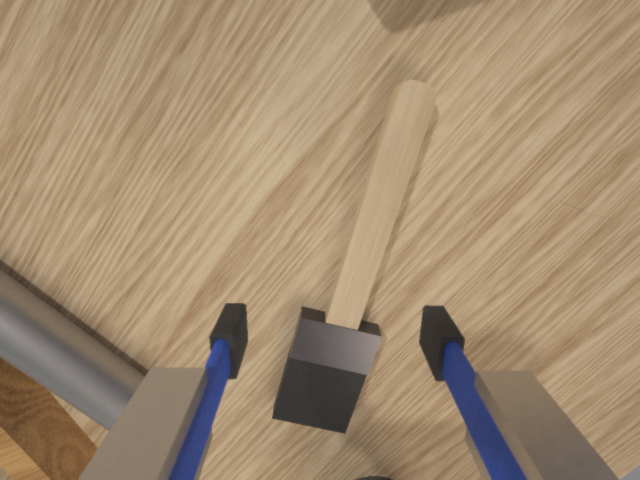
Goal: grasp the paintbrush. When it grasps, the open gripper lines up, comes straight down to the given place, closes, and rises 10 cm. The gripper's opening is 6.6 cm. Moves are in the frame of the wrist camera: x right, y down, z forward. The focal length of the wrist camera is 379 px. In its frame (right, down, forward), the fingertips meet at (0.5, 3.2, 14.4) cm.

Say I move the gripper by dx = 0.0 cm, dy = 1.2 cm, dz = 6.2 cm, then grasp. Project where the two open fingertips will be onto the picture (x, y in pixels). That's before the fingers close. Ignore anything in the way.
(269, 320) and (390, 322)

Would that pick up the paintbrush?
Yes.

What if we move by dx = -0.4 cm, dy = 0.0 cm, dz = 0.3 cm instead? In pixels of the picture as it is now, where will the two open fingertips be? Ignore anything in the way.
(239, 321) and (407, 322)

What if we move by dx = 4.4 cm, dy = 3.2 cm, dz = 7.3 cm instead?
(348, 350) and (463, 351)
